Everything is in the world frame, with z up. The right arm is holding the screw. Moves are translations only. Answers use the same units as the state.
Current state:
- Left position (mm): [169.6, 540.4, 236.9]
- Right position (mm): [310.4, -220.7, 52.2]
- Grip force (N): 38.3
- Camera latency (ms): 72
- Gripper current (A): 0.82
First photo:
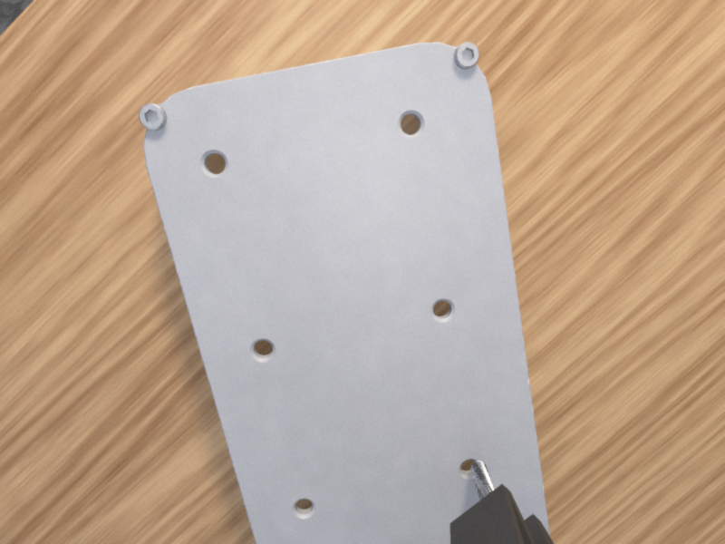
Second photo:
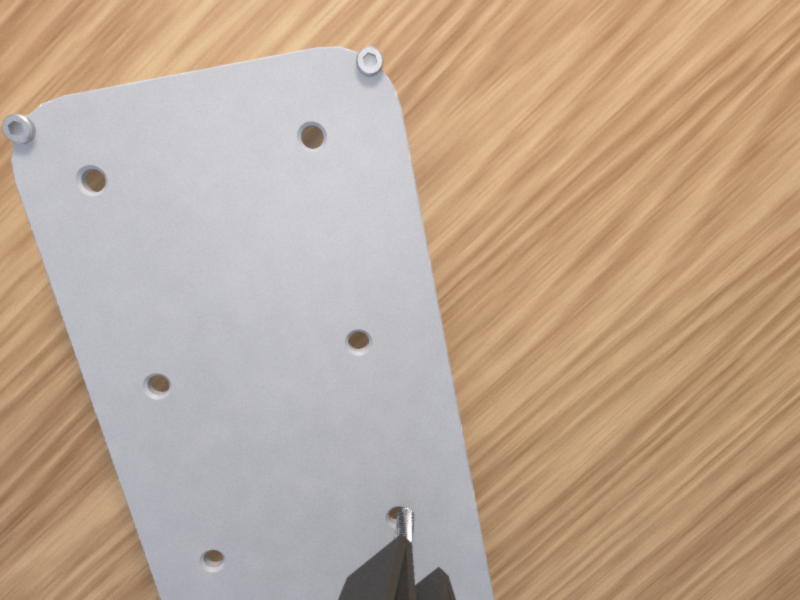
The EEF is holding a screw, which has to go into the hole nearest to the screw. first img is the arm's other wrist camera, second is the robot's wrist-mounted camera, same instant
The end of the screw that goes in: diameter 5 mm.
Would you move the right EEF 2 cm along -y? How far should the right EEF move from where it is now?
[0.0, -20.0, 0.0]
